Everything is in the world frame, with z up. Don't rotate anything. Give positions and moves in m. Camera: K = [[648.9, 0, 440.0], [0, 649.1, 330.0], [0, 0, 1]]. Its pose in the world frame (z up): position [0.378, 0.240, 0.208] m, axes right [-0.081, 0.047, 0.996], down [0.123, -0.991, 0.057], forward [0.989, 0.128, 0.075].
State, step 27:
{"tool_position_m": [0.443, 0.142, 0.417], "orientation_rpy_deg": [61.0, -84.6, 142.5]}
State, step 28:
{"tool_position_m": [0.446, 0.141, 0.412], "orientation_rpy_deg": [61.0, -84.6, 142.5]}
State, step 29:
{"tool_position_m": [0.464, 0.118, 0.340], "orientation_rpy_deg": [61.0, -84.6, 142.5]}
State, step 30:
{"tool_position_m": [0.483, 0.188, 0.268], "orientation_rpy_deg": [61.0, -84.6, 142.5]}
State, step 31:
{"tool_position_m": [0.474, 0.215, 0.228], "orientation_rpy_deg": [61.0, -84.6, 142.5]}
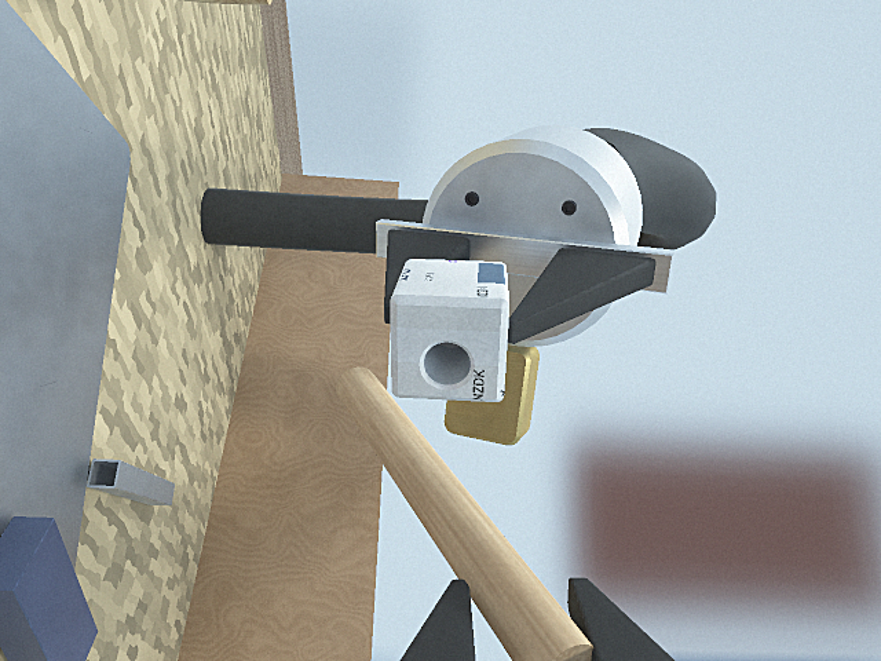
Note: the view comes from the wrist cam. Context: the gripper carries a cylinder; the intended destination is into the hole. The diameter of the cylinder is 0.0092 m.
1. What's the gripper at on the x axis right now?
0.474 m
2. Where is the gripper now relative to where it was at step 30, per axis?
[-0.009, 0.027, -0.040]
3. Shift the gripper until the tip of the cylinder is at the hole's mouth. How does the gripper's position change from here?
[0.008, 0.006, 0.021]
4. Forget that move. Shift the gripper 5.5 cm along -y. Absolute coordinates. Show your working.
Now at [0.474, 0.215, 0.228]
Move by [0.000, -0.055, 0.000]
x: 0.474 + 0.000 = 0.474
y: 0.215 - 0.055 = 0.160
z: 0.228 + 0.000 = 0.228
=> [0.474, 0.160, 0.228]
